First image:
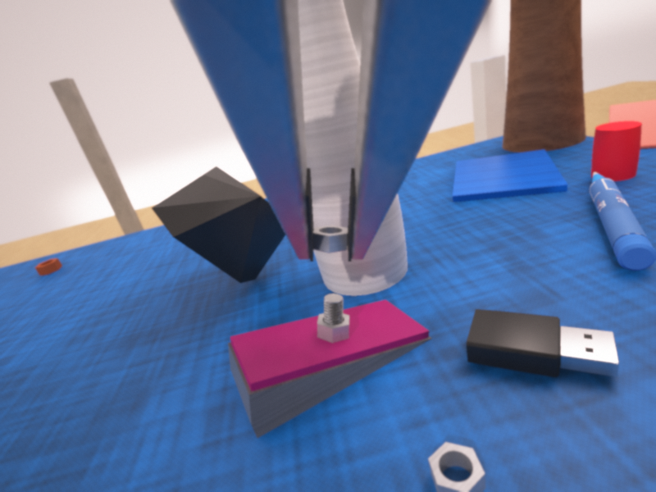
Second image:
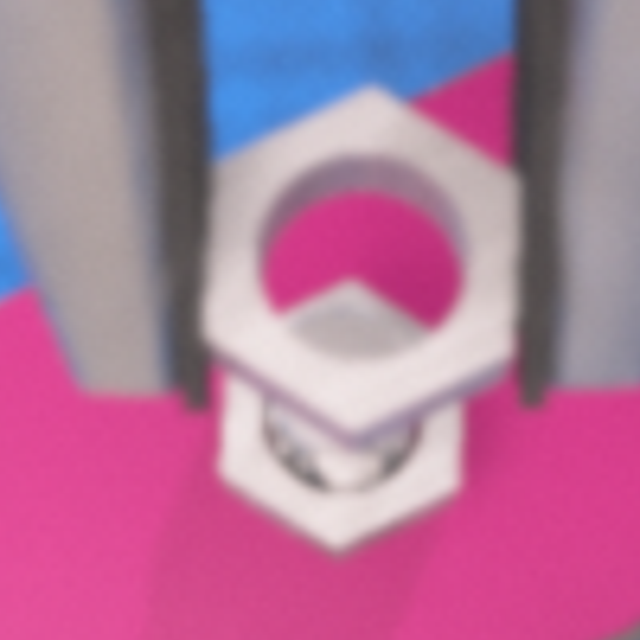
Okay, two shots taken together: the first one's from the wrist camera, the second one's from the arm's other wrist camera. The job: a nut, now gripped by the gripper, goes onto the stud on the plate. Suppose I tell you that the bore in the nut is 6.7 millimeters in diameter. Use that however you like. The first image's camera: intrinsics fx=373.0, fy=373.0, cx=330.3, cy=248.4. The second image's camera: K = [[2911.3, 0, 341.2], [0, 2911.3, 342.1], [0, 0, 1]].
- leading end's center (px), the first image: (330, 247)
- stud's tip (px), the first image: (333, 297)
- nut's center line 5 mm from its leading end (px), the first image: (330, 230)
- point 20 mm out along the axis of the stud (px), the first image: (333, 234)
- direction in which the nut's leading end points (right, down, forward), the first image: [0.00, 0.95, 0.32]
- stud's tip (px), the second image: (341, 379)
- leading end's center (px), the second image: (363, 291)
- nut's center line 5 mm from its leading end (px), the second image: (362, 257)
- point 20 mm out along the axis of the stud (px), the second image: (335, 266)
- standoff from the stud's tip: 16 mm
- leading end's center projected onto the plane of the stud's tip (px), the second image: (363, 378)
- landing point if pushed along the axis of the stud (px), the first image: (330, 297)
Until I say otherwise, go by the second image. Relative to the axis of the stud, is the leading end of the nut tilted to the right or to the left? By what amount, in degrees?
0°
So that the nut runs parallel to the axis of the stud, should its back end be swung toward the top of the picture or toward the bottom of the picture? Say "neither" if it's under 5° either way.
neither
